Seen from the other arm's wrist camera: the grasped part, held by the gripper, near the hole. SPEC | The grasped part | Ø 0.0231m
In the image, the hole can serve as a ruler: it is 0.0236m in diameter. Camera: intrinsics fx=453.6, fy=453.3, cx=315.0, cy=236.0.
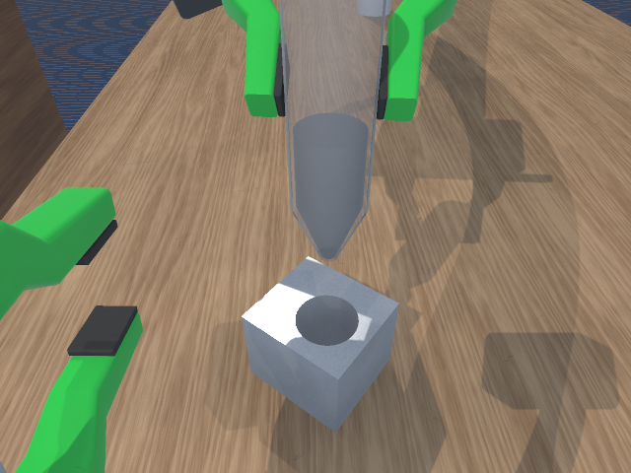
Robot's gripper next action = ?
It's lined up and straight, so push it straight in.
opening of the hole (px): (326, 319)
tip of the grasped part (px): (328, 255)
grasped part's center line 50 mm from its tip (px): (330, 111)
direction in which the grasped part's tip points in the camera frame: [0.01, 0.76, 0.65]
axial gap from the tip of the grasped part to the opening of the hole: 32 mm
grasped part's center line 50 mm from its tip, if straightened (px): (330, 111)
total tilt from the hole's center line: 0 degrees
